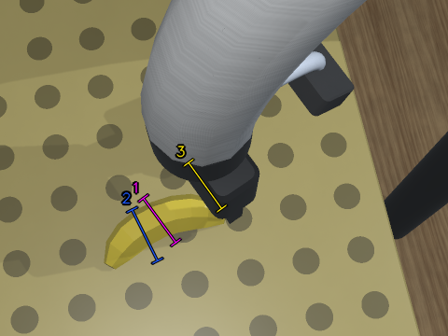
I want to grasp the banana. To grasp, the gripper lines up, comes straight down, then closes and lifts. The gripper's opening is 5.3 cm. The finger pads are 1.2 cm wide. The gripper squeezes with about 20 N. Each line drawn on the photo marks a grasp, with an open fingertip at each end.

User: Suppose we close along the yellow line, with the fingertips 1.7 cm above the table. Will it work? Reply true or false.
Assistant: false
